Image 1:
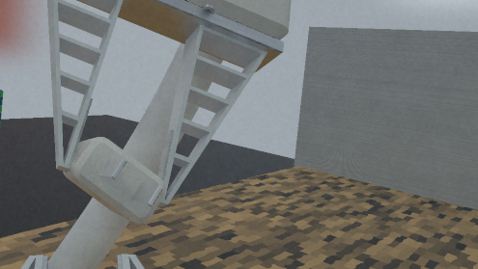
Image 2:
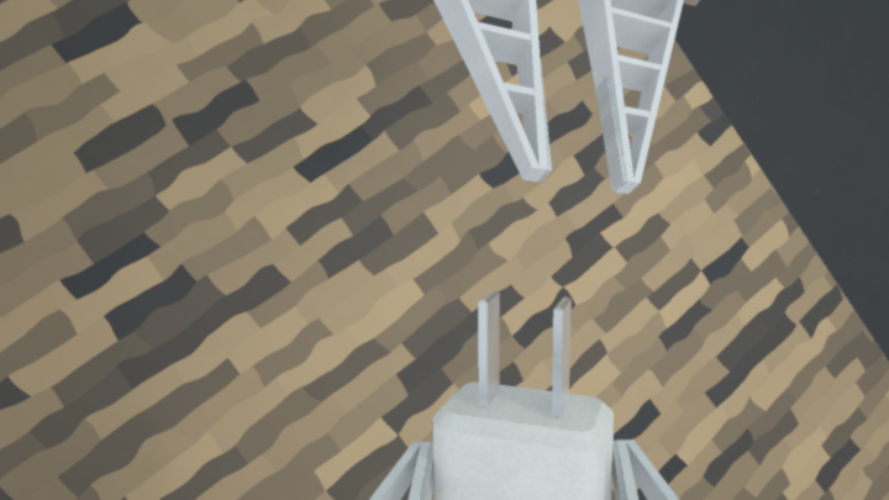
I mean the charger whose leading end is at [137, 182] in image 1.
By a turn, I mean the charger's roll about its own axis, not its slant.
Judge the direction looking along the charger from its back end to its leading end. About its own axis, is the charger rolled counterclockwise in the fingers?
yes
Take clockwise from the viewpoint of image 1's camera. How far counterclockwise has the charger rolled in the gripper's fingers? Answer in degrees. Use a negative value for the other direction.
-16
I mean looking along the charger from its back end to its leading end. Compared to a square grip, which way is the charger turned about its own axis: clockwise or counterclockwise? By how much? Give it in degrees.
16° counterclockwise
